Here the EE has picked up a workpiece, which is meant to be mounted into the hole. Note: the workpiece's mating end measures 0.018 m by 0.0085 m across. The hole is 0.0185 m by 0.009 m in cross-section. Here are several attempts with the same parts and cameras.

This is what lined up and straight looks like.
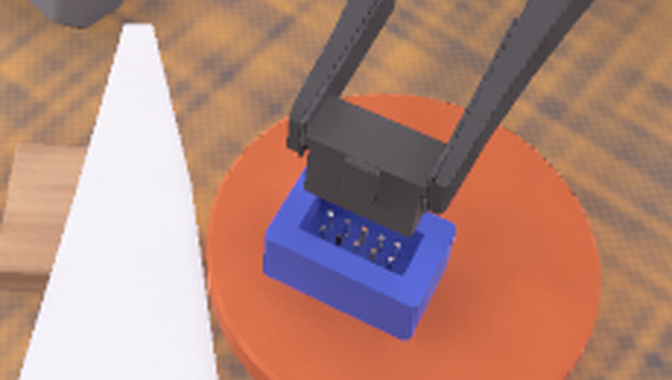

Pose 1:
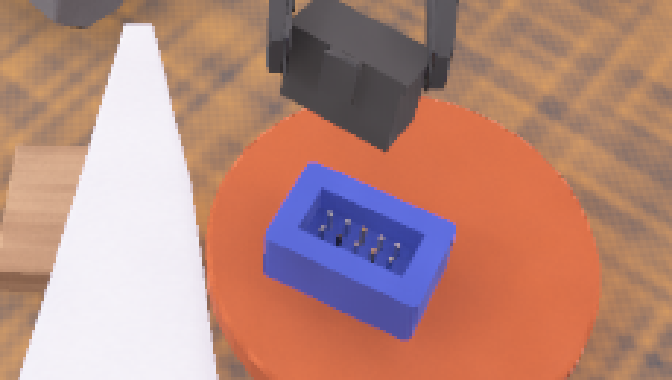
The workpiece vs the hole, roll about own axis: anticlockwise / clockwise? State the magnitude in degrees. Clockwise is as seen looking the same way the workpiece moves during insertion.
clockwise, 6.6°

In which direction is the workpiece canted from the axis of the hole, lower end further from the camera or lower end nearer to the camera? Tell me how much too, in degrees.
nearer, 7.9°
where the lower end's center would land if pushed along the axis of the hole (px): (331, 214)
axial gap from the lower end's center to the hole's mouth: 0.028 m

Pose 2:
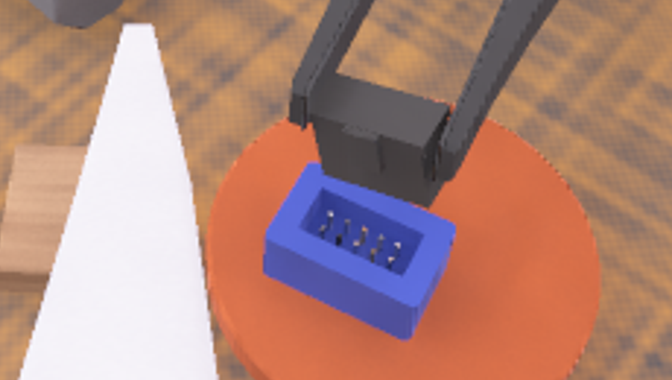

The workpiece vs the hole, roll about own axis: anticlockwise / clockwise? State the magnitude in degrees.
clockwise, 3.2°

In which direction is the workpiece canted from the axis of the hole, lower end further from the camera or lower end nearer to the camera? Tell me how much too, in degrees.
nearer, 4.6°
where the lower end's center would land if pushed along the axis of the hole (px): (377, 227)
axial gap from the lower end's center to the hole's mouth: 0.015 m

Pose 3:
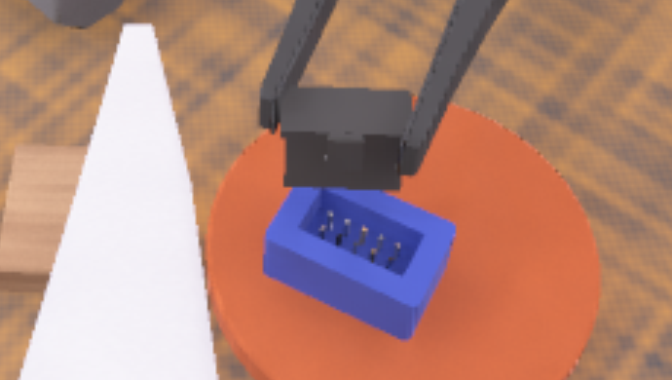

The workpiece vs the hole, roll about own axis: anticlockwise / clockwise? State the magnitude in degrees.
anticlockwise, 24.6°

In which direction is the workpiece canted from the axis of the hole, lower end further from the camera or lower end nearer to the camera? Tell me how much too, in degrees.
nearer, 1.9°
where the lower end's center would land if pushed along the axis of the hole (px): (336, 206)
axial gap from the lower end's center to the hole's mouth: 0.011 m

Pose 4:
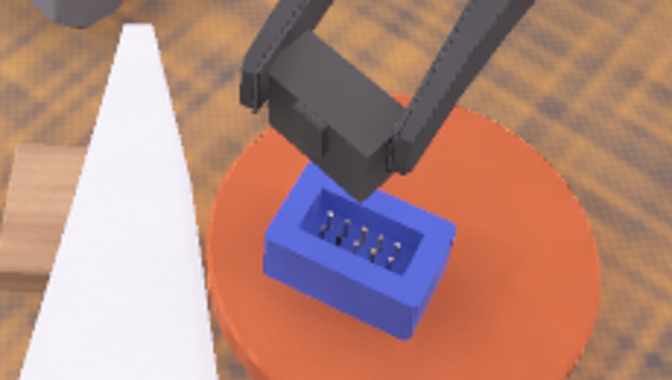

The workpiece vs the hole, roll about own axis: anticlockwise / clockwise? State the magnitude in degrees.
clockwise, 18.6°

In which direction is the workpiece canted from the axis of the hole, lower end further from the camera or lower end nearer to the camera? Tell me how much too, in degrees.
further, 6.3°
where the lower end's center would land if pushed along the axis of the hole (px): (319, 259)
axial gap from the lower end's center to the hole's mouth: 0.030 m

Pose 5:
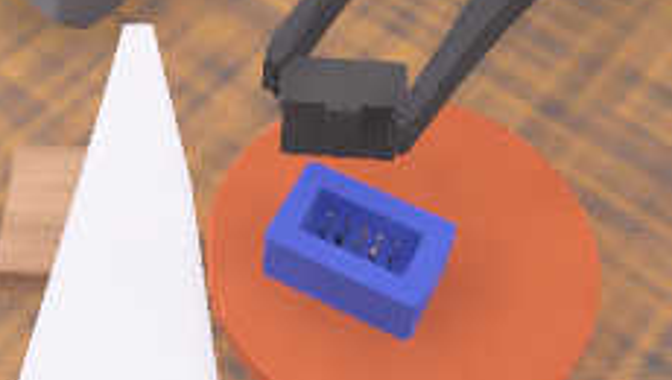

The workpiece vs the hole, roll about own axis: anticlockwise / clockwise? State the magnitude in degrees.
anticlockwise, 24.4°

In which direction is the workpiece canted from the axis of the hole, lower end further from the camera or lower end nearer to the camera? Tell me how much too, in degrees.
nearer, 0.1°
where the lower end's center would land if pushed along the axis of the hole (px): (331, 173)
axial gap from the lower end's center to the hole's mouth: 0.010 m

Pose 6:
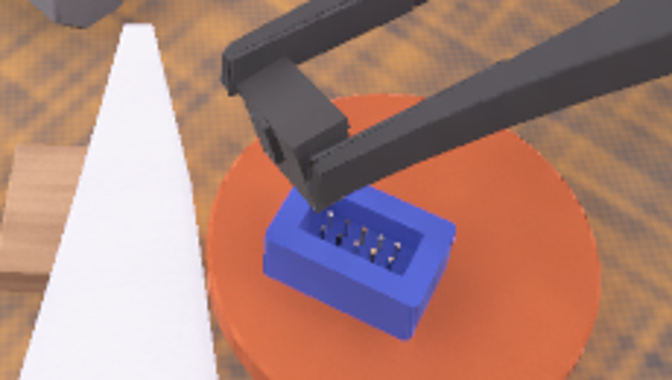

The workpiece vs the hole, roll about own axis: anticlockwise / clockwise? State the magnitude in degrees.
clockwise, 34.1°

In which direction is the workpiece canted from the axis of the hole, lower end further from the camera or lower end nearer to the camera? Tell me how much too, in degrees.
nearer, 8.8°
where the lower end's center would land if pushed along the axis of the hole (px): (306, 228)
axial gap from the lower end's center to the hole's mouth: 0.016 m

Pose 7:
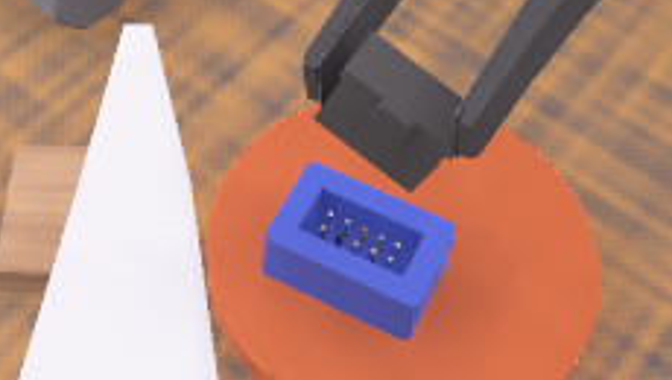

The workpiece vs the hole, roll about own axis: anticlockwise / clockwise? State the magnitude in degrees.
clockwise, 3.8°

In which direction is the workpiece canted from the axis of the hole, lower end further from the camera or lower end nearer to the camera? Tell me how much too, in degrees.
further, 2.7°
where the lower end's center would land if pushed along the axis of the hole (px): (359, 221)
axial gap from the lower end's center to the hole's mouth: 0.022 m
